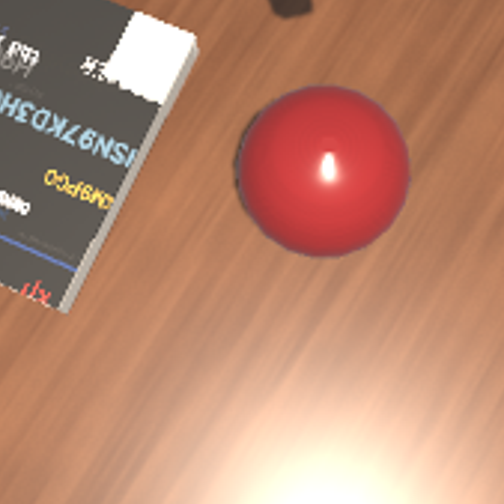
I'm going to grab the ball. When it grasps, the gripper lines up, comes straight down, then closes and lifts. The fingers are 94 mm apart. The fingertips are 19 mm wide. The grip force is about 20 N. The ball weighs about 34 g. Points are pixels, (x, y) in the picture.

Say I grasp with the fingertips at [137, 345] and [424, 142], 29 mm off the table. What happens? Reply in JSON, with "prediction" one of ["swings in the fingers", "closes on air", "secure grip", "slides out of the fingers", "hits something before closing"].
{"prediction": "secure grip"}
